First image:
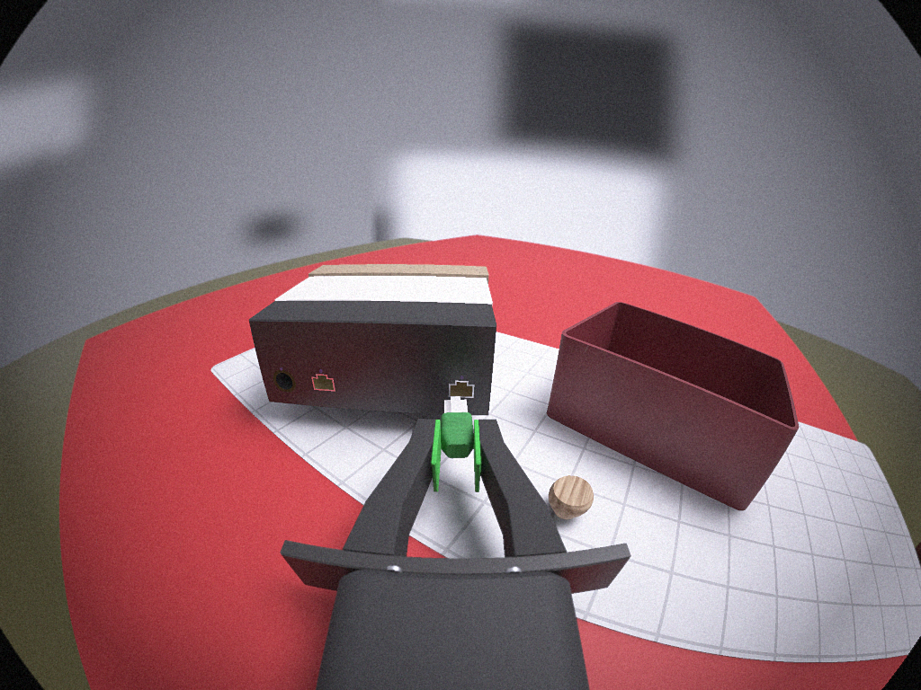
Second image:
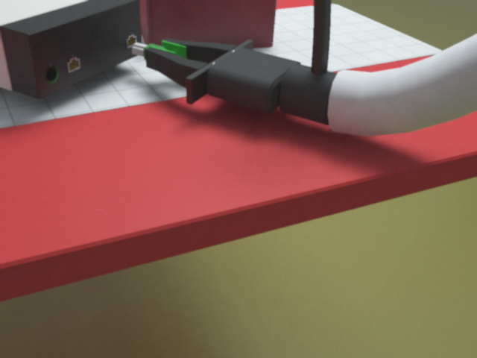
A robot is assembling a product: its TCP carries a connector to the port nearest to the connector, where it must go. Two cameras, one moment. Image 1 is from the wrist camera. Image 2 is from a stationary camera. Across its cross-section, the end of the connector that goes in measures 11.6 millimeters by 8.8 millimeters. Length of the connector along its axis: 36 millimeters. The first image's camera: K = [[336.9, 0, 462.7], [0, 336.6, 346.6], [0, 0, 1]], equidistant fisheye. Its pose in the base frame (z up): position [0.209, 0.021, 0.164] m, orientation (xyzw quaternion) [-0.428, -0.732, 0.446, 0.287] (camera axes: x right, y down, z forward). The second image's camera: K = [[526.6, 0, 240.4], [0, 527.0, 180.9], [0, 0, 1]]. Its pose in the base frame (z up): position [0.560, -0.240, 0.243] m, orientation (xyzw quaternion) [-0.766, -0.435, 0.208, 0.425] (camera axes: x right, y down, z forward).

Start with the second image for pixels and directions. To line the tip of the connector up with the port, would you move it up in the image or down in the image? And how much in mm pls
5 mm up
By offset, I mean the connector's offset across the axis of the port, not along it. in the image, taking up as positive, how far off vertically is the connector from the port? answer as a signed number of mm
-5 mm
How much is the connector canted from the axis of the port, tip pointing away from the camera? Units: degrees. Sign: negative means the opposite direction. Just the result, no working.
-3
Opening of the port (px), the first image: (461, 391)
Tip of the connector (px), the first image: (455, 404)
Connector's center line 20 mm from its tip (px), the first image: (456, 428)
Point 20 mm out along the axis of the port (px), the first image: (461, 413)
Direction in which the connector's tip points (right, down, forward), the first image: [-0.05, -0.45, 0.89]
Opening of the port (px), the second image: (131, 41)
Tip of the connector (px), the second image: (135, 48)
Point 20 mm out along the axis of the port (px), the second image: (147, 46)
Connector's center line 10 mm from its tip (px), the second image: (143, 50)
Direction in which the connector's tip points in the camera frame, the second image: [-0.89, -0.30, 0.34]
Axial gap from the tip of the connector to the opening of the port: 6 mm
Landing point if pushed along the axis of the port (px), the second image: (130, 47)
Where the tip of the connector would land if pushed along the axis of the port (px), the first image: (455, 397)
